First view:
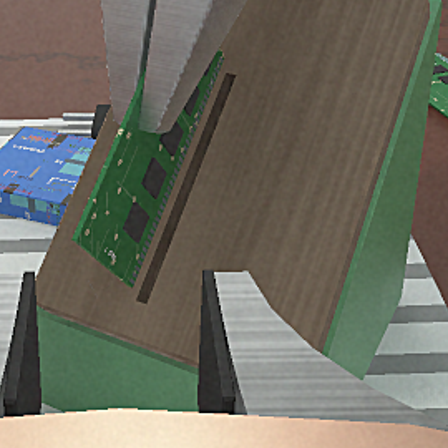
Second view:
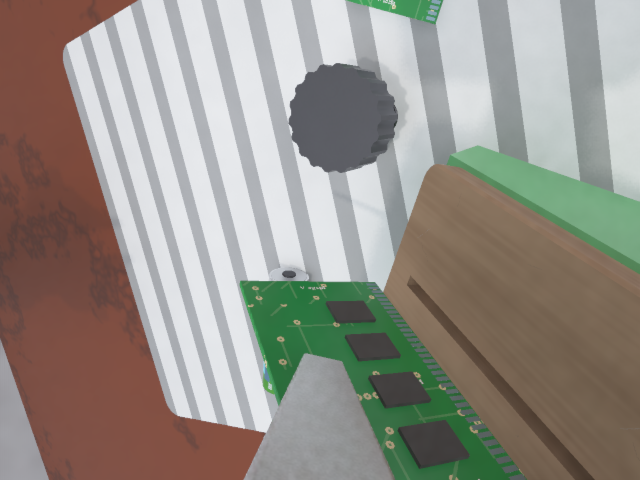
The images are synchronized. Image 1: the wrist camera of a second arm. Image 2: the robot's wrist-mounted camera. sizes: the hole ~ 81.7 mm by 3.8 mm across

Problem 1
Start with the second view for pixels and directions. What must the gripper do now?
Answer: It's lined up and straight, so guide it straight in.
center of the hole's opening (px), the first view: [188, 183]
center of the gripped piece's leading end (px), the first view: [178, 167]
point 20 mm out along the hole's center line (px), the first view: [169, 158]
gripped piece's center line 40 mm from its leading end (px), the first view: [136, 109]
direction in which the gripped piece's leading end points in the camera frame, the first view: [0.33, 0.43, 0.84]
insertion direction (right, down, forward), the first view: [0.33, 0.43, 0.84]
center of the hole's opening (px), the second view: [486, 368]
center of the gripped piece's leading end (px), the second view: [444, 375]
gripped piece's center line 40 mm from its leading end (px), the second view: [290, 391]
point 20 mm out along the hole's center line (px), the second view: [423, 374]
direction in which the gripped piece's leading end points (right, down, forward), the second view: [0.90, 0.05, 0.43]
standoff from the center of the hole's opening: 13 mm
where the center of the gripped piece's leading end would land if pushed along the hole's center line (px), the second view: [485, 370]
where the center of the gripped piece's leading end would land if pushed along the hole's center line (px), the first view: [190, 183]
